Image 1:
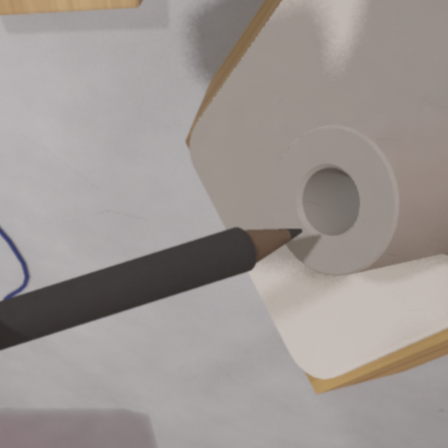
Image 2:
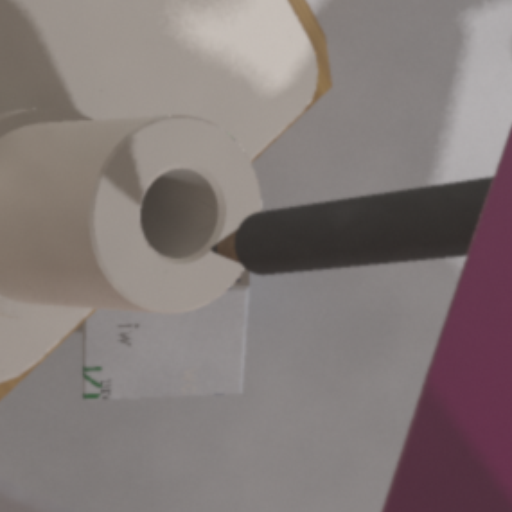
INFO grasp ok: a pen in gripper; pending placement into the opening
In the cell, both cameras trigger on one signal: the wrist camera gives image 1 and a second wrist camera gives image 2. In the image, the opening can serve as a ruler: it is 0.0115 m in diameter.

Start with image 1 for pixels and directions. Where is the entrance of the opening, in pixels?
(326,202)
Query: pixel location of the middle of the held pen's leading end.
(300,230)
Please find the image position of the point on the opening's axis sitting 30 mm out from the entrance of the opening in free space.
(165,234)
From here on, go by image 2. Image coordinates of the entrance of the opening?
(184,213)
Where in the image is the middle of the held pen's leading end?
(213,249)
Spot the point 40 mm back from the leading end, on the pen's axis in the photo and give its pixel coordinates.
(439,221)
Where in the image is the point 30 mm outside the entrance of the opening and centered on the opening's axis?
(359,213)
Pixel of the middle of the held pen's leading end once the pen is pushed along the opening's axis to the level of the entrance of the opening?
(165,248)
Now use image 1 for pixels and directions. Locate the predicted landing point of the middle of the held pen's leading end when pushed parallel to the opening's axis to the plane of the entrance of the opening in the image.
(347,220)
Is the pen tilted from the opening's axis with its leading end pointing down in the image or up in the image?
Up
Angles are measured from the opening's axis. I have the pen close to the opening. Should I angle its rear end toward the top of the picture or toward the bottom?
Top
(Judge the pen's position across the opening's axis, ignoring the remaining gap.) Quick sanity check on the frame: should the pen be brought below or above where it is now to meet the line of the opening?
Above
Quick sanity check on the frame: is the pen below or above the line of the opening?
Below
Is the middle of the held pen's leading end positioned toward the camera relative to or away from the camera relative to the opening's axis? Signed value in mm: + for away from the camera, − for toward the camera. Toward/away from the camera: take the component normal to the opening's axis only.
-3
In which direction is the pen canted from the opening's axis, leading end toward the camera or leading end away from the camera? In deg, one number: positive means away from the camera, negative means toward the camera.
-7
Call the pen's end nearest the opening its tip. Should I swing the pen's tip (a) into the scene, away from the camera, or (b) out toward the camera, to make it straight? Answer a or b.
a
